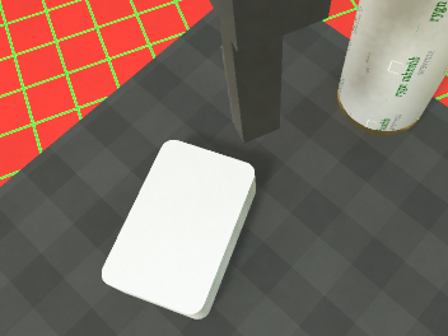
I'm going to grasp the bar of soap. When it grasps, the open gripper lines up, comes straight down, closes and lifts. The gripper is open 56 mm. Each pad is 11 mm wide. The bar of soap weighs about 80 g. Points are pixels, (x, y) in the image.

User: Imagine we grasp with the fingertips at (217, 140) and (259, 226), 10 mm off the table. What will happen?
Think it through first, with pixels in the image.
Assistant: Way in: clear.
The fingers overlap it by 14 mm from their tips.
They meet a corner or a slope.
That's too steep for friction to hold.
Answer: It slips out as the fingers close.
